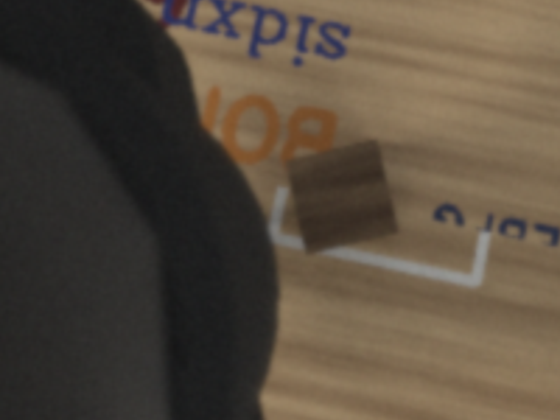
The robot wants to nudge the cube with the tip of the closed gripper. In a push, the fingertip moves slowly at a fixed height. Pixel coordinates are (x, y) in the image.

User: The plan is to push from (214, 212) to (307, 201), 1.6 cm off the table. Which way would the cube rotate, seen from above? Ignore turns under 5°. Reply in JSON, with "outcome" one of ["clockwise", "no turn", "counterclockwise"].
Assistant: {"outcome": "no turn"}

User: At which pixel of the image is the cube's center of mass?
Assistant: (341, 197)

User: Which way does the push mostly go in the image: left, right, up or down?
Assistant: right
